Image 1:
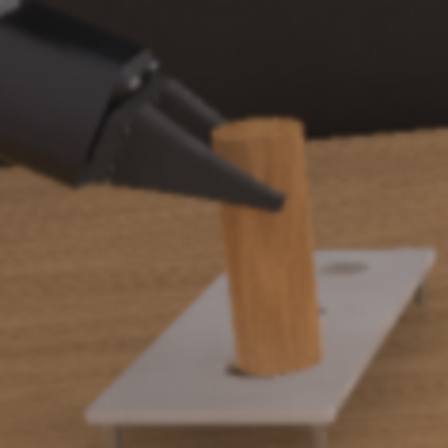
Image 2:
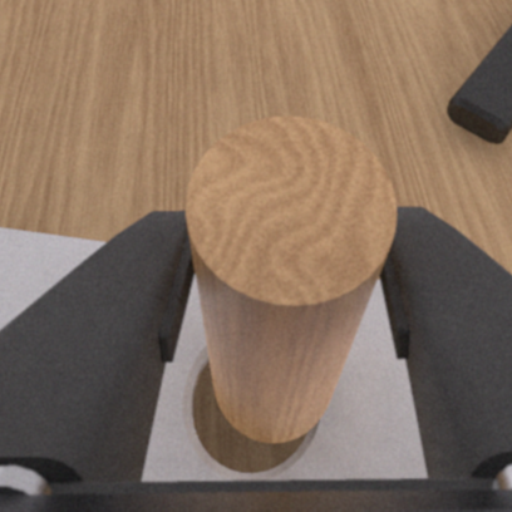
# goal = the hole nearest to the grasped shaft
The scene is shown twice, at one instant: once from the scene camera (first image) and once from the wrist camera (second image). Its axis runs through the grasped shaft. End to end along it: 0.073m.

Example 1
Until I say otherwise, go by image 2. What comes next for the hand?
Tilt the grasped shaft's back end 3° left, pivoting on its lower end. Move the grasped shaft 0.005 m left and 0.004 m down in the image. Then push it straight in.
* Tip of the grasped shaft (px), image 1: (279, 359)
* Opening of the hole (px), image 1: (267, 362)
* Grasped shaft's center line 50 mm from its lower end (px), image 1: (264, 203)
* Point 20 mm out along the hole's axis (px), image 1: (261, 300)
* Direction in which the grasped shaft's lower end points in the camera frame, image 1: [0.09, 0.95, 0.29]
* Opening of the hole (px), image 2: (252, 395)
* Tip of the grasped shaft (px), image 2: (274, 370)
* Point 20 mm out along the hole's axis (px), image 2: (248, 367)
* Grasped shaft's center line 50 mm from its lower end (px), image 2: (284, 274)
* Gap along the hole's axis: 0.002 m
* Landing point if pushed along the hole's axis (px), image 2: (274, 373)
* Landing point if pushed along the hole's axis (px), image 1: (280, 366)

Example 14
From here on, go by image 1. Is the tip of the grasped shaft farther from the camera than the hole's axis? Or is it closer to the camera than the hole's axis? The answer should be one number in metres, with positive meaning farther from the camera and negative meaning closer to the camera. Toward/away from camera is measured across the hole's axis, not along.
-0.005

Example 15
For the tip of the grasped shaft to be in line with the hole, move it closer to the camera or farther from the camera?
Farther
